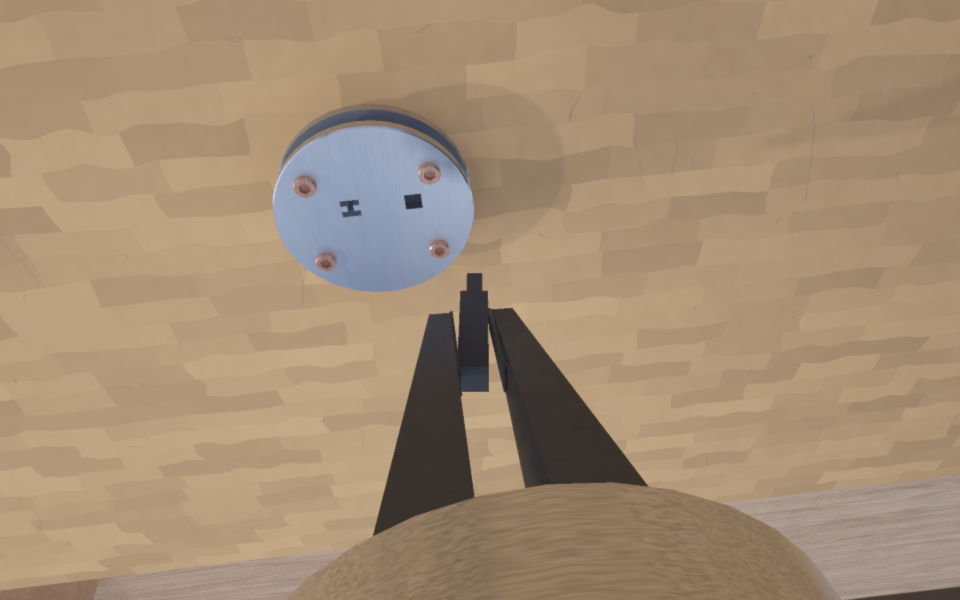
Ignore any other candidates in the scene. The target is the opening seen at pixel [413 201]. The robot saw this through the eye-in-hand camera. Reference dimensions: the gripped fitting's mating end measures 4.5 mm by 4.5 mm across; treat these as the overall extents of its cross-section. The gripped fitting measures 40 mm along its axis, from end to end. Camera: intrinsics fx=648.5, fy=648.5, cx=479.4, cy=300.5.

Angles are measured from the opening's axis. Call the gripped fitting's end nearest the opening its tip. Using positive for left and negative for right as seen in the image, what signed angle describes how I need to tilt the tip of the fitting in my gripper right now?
6°

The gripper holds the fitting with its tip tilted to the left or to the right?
The tip is tilted to the right.

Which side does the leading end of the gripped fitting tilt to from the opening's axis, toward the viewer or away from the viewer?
Away

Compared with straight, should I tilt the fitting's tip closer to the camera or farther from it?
Closer to the camera.

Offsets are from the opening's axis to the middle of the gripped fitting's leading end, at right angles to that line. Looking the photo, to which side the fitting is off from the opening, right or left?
Right

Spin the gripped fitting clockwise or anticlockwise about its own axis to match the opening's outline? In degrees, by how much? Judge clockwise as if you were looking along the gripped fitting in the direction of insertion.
Anticlockwise, 3 degrees

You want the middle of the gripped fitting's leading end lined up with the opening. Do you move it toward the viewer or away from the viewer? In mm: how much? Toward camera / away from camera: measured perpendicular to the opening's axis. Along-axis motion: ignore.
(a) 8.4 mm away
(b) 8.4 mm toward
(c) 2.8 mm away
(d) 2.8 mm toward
b

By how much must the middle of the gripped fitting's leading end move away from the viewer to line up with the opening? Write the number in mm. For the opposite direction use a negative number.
-8.4

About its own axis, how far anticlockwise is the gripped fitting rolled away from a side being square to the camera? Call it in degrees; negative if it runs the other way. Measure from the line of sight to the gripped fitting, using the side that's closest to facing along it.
2

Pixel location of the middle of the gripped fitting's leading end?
(474, 278)

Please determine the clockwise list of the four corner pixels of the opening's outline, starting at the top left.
(404, 195), (420, 193), (422, 207), (406, 209)

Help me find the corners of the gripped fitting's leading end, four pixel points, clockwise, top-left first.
(466, 272), (482, 272), (482, 284), (467, 284)

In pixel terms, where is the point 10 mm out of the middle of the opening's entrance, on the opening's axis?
(414, 220)

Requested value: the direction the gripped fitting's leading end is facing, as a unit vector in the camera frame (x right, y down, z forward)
[0.00, -0.64, 0.77]

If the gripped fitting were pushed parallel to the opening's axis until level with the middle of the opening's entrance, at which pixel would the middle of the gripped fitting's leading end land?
(465, 218)
